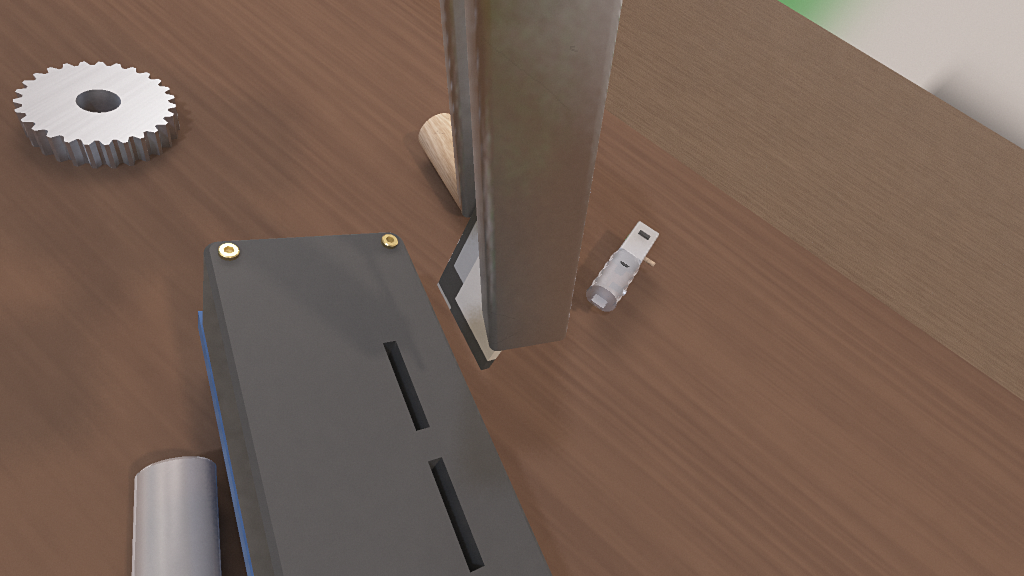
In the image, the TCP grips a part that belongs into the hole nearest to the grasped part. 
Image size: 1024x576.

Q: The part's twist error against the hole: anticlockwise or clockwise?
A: The twist error is anticlockwise.
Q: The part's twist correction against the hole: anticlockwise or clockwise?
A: The twist correction is clockwise.
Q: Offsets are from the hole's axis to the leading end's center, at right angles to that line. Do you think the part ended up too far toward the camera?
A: No
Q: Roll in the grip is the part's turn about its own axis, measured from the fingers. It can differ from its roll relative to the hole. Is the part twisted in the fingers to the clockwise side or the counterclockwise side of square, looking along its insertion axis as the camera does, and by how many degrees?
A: the counterclockwise side, 17.6 degrees
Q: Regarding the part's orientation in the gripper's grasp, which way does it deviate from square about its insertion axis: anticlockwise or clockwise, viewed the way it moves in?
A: Anticlockwise
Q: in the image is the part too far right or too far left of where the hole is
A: too far right
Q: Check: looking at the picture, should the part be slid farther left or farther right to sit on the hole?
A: Farther left
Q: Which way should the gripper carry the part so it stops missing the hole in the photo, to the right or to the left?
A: It should carry it to the left.
